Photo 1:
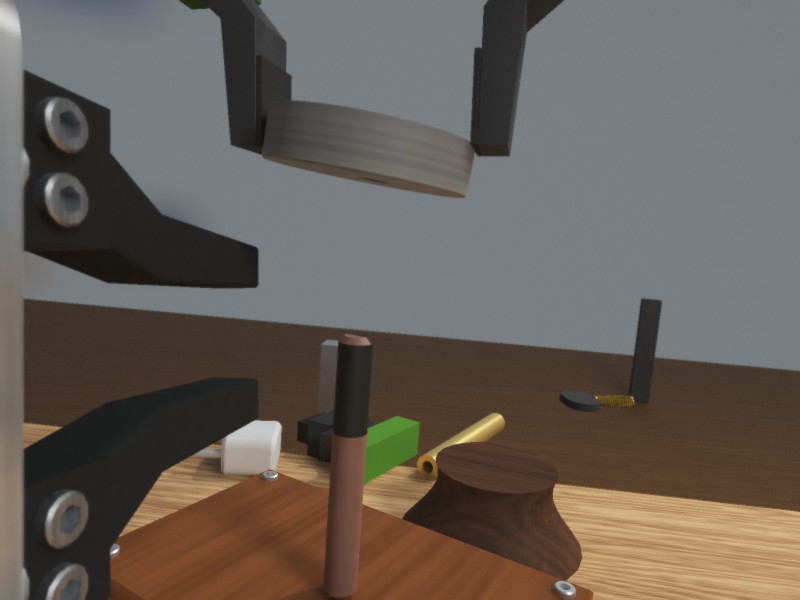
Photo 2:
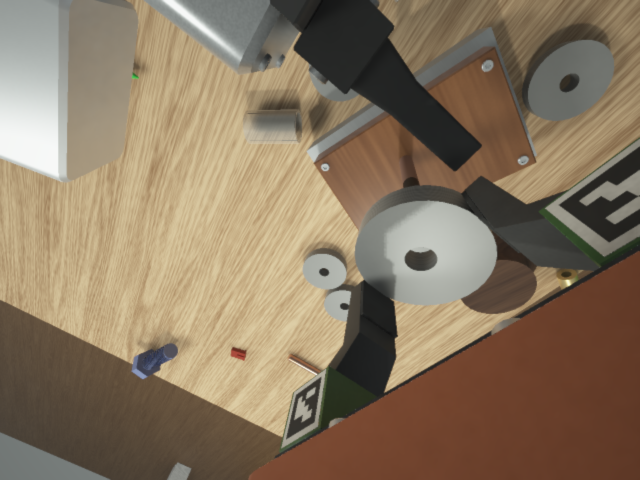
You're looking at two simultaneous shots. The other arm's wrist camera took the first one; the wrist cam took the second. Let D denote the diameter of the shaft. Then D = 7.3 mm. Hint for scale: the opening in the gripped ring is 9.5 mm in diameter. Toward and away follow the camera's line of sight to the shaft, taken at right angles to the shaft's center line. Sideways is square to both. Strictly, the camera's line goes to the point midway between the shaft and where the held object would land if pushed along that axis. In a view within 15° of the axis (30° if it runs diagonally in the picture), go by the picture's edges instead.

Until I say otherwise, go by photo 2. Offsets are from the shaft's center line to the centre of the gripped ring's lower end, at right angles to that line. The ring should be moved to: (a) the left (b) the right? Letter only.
b

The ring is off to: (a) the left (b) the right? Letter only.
a

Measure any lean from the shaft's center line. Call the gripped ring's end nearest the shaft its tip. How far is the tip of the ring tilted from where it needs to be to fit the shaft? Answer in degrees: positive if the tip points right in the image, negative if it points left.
+6°

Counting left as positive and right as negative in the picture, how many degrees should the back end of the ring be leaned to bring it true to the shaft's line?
-6°

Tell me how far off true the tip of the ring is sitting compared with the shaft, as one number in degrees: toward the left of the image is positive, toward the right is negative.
-6°

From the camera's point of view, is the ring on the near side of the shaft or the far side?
The near side.

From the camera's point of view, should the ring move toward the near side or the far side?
Toward the far side.

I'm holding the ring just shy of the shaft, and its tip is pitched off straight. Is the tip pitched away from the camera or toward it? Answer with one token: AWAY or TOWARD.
TOWARD
